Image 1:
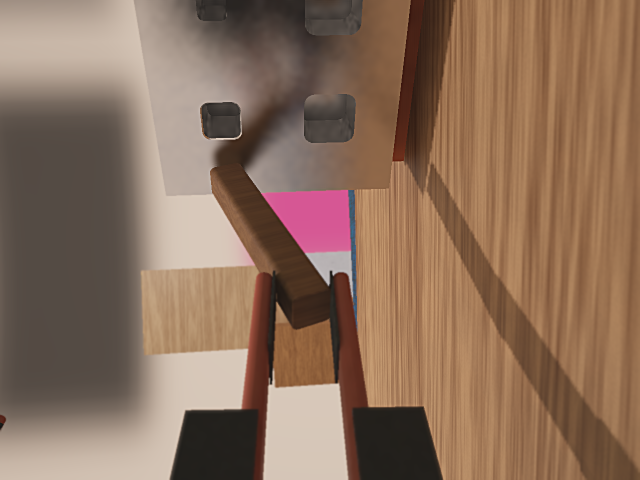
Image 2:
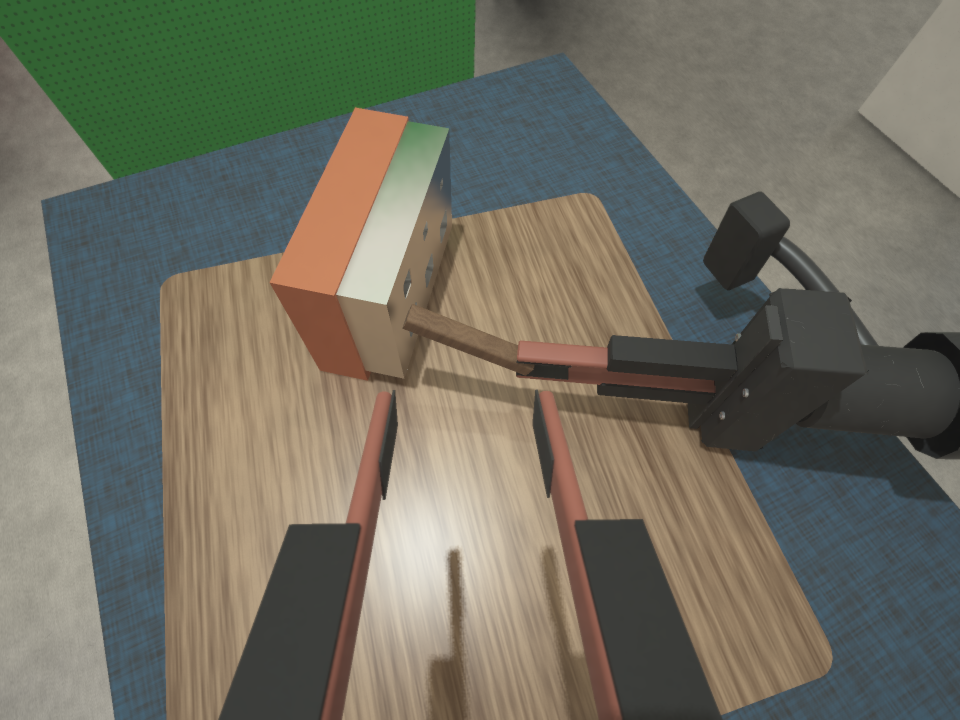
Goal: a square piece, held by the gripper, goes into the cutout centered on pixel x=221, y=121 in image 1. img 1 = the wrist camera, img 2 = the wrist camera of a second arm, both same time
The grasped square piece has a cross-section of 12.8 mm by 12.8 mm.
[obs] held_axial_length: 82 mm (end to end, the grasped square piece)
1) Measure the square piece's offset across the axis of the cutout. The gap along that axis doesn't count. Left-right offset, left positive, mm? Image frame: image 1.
-4 mm
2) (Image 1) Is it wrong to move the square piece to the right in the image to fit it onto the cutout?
Yes
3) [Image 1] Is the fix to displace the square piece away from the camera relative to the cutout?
No
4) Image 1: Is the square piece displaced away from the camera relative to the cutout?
Yes
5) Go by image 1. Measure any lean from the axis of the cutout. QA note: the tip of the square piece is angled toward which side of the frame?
Left
